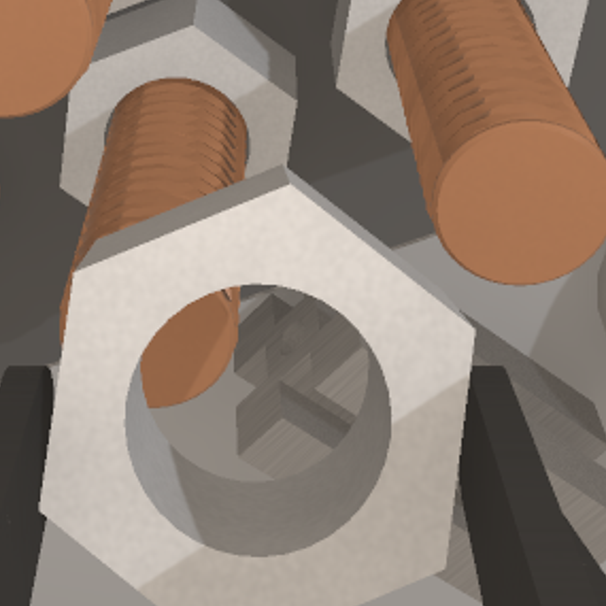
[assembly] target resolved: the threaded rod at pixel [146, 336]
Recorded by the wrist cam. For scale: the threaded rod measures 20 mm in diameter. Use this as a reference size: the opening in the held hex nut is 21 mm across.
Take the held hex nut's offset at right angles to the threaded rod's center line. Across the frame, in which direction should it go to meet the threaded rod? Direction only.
left
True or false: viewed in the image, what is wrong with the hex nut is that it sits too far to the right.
True
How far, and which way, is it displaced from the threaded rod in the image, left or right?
11.0 mm right
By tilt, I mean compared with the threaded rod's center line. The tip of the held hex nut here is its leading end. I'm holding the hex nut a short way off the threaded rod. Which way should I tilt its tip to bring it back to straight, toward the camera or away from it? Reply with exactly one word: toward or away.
toward
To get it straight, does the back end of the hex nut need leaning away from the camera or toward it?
Away from the camera
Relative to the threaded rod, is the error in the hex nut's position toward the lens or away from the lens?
Toward the lens
